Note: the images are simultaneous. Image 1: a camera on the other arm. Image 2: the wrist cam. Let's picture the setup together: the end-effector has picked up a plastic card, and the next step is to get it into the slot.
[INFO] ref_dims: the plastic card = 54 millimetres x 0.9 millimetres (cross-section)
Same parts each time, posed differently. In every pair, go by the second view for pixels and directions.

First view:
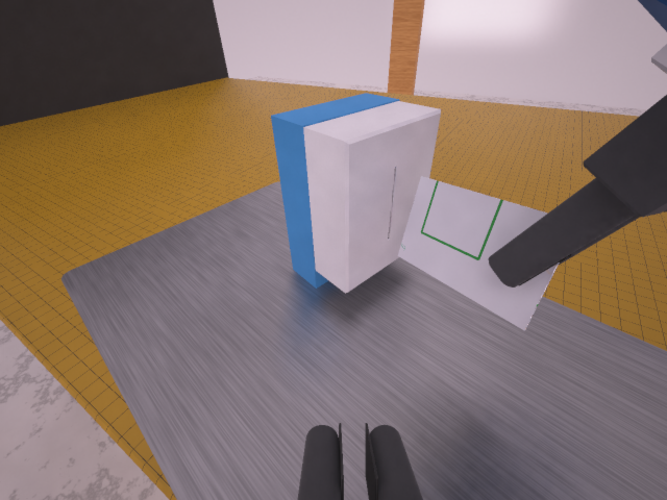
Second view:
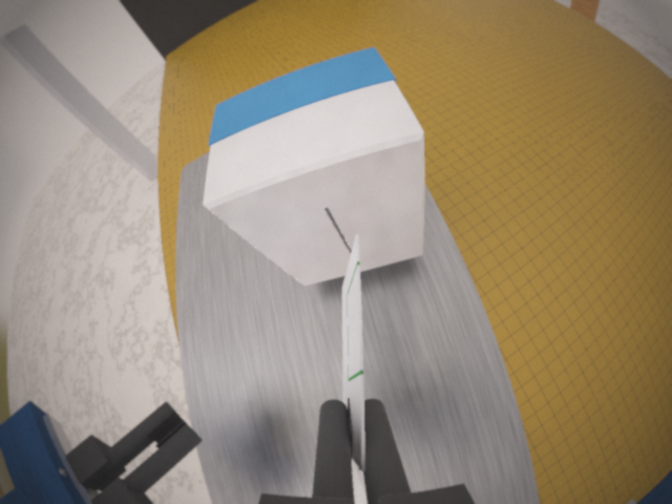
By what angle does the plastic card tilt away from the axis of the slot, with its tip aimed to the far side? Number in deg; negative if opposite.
6

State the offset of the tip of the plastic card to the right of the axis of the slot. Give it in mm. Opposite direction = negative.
0

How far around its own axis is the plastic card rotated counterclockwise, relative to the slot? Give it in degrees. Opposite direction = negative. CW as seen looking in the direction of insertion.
-20

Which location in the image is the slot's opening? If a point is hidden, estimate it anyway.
(342, 236)

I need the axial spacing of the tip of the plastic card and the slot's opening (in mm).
14

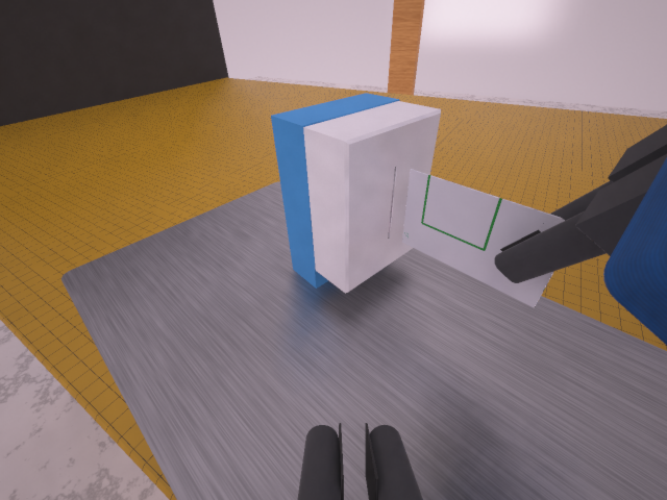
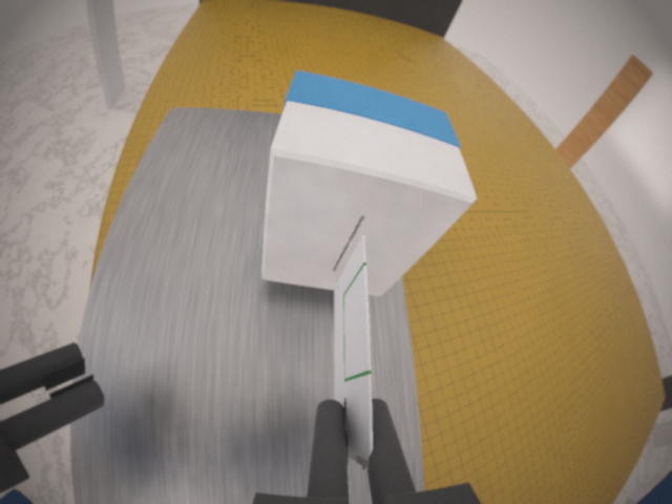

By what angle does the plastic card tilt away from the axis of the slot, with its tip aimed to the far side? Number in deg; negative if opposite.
-1

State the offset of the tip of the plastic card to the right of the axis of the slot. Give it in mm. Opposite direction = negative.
1

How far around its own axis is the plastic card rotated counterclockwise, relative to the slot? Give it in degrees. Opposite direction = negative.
2

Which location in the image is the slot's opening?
(346, 248)

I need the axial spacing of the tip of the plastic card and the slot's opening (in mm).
11
